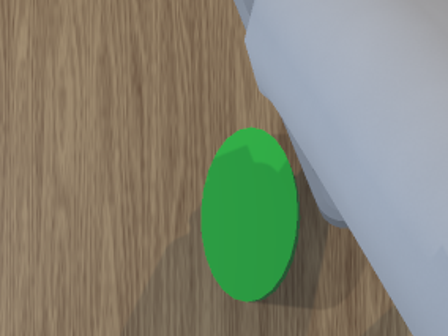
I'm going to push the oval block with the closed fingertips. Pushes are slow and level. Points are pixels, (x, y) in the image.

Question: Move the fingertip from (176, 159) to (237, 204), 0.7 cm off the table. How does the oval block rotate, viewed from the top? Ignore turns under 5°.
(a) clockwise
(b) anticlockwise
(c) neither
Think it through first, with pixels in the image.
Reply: In the image, it goes mostly right.
The center of mass is at (251, 215).
The push's line passes through the center of mass.
Pushing right, through the center of mass, slides it with almost no turn.
Answer: c
